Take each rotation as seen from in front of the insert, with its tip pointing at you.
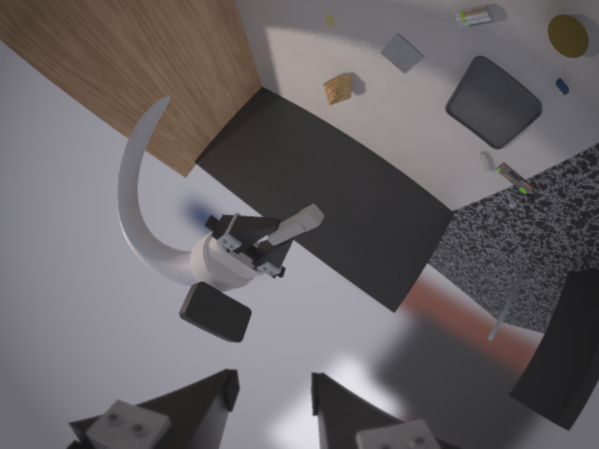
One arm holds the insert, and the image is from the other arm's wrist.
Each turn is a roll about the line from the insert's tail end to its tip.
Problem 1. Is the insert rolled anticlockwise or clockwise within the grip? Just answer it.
Clockwise
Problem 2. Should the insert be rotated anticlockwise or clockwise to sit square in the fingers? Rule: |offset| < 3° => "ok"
Anticlockwise
